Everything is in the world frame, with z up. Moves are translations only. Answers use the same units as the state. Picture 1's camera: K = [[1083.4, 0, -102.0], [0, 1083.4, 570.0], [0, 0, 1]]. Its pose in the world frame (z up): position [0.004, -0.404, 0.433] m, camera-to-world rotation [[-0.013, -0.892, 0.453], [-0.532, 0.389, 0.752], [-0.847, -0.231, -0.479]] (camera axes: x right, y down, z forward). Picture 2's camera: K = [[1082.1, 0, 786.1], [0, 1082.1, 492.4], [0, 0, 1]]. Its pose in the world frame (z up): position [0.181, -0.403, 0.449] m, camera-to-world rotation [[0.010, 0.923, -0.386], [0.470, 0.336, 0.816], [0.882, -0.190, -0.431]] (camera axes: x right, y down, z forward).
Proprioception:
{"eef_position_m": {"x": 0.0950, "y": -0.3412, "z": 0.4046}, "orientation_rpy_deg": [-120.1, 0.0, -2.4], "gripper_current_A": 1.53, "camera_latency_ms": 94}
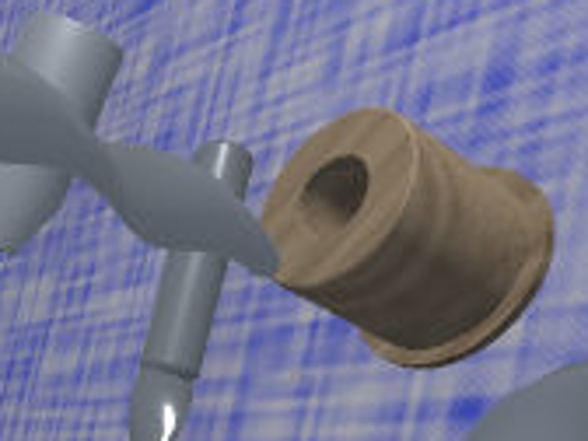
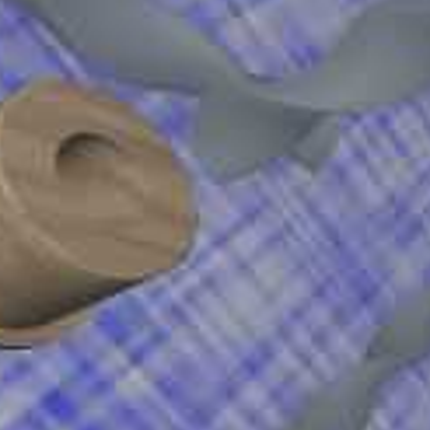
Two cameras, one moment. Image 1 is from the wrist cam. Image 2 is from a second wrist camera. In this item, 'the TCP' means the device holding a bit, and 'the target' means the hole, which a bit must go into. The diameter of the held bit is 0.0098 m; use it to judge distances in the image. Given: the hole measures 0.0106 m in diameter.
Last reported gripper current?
1.53 A
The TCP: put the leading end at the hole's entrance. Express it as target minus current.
{"x": 0.0069, "y": -0.0062, "z": -0.0070}
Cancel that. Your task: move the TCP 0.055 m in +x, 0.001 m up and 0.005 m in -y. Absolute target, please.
{"x": 0.1500, "y": -0.3462, "z": 0.4056}
